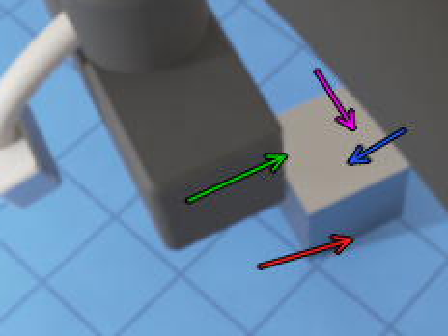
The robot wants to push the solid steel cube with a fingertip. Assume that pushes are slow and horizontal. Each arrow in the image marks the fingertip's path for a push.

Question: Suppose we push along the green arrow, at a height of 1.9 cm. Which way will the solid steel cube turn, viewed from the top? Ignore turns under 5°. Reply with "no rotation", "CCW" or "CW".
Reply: CW
